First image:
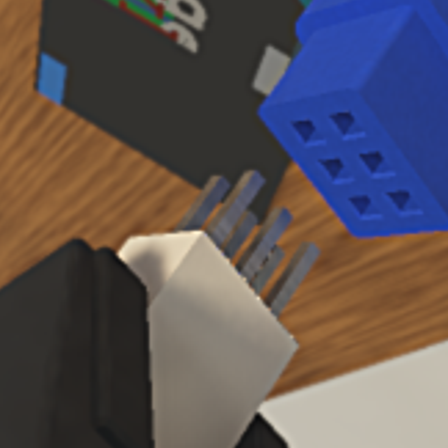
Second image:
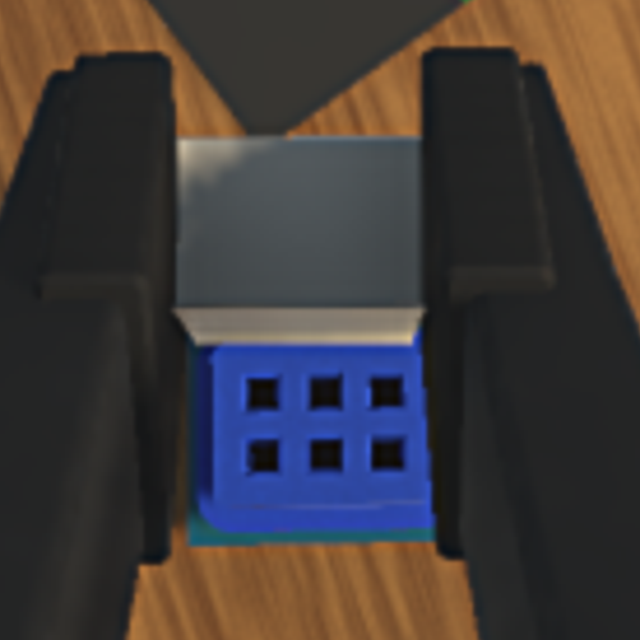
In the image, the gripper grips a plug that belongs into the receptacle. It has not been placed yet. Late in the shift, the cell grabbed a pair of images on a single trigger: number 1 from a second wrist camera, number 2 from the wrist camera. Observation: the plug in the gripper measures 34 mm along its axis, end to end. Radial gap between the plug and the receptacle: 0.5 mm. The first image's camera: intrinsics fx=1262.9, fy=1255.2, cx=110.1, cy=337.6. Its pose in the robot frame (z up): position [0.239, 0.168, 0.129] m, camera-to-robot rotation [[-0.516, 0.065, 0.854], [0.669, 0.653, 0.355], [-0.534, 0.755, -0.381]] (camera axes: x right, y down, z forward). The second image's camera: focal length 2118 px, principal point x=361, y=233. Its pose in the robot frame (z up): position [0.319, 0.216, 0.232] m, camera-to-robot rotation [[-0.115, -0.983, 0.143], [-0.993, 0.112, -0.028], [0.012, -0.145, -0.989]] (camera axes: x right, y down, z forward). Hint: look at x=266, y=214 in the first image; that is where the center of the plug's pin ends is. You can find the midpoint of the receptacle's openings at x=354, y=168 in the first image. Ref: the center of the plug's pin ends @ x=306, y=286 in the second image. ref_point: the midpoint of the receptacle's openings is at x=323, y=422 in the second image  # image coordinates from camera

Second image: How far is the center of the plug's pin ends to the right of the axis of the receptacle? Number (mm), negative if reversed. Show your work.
Tip at x=306, y=286, receptacle at x=323, y=422
Gap along the axis ≈ 3.6 mm
Pushed straight in, it lands at x=306, y=291
Its miss has a component of 17.6 px to the left
Scale that way ≈ 12.18 px/mm
Offset = 17.6 / 12.18 = 1.4 mm
Answer: -1.4
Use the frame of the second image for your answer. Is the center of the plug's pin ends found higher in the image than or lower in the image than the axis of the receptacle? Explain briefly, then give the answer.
Tip at x=306, y=286, receptacle at x=323, y=422
Gap along the axis ≈ 3.6 mm
Pushed straight in, it lands at x=306, y=291
Its miss has a component of 131.5 px toward the top of the picture
Scale that way ≈ 12.24 px/mm
Offset = 131.5 / 12.24 = 10.7 mm
Answer: higher
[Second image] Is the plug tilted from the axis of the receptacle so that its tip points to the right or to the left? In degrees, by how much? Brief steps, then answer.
Tip at x=306, y=286
30 mm back along its center line: x=299, y=231
If it were straight, that would be at x=299, y=231
The difference has a component of 0.0 px to the left
At about 14.98 px/mm, that's 0.0 / 14.98 = 0.0 mm
Its rear end leans asin(0.0 / 30) = 0° that way
Answer: 0 deg
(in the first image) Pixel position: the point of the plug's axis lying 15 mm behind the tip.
x=190, y=324
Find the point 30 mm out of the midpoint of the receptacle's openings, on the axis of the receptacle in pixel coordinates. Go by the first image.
x=193, y=412
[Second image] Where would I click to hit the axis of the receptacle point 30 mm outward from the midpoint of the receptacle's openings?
x=321, y=397
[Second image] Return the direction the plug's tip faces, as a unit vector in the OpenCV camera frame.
[-0.01, 0.15, 0.99]
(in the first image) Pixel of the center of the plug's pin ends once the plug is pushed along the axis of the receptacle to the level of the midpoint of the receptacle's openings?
x=283, y=188
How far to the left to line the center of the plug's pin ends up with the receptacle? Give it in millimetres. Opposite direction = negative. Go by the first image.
-4.7
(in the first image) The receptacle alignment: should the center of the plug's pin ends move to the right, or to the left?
right
